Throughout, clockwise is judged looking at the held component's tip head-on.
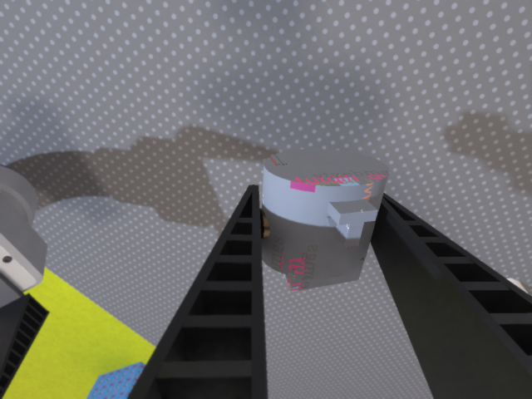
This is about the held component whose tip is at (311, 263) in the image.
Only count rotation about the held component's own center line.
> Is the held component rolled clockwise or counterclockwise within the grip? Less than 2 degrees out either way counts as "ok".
clockwise
